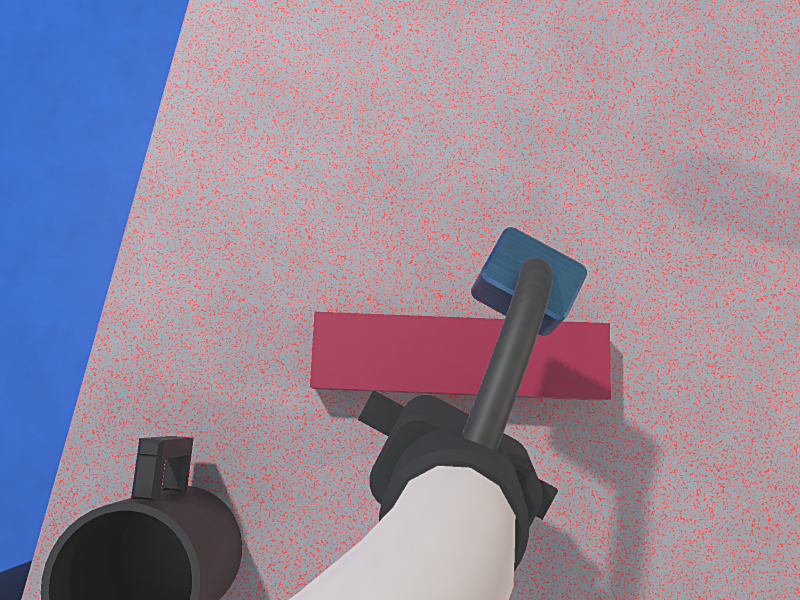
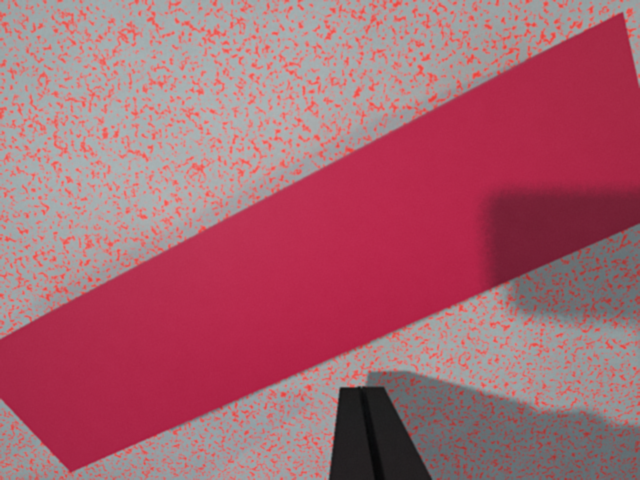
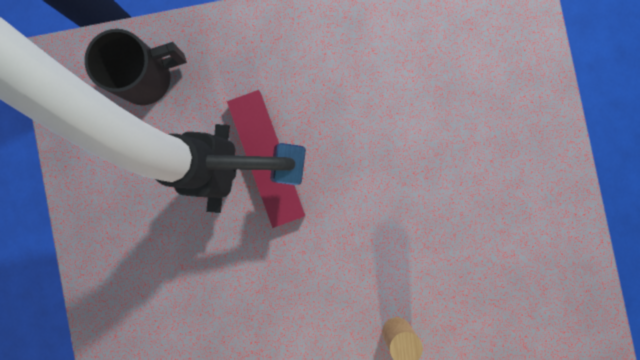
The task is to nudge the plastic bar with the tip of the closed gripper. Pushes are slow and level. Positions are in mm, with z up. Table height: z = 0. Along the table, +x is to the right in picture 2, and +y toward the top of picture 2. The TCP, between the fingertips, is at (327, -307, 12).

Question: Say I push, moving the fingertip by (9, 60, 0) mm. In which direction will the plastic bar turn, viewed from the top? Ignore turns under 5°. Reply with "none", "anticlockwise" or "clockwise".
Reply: anticlockwise
